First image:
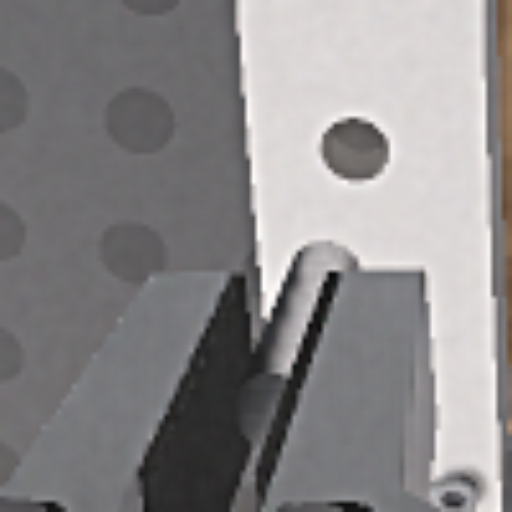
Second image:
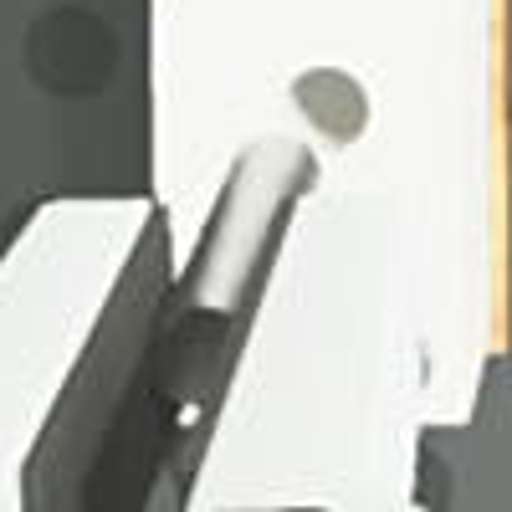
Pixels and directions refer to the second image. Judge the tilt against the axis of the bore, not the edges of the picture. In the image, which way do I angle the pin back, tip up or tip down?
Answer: Tip down
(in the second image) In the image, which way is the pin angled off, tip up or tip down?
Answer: Tip up
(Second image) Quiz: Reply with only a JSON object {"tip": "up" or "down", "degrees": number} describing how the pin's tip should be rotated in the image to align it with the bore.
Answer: {"tip": "down", "degrees": 7.5}
